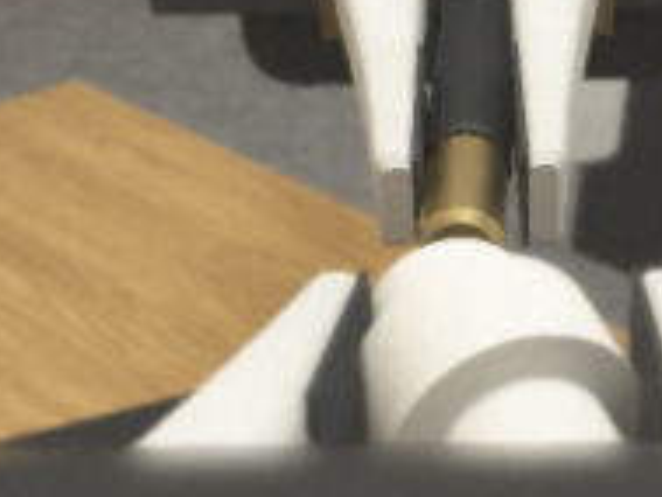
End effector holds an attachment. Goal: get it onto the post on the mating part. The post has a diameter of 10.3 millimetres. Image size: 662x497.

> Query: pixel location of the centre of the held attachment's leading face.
(447, 310)
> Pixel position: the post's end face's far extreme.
(458, 279)
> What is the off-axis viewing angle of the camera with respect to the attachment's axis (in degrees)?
38
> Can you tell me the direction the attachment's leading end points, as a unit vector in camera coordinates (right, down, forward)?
[-0.35, -0.52, 0.78]
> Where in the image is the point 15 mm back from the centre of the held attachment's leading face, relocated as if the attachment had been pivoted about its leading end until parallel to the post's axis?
(439, 404)
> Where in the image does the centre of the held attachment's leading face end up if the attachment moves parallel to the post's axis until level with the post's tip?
(455, 213)
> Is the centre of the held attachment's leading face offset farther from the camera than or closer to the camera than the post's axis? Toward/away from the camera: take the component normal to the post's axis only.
Closer
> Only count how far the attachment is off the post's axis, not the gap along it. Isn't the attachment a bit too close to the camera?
Yes
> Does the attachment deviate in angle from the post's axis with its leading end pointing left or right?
Left
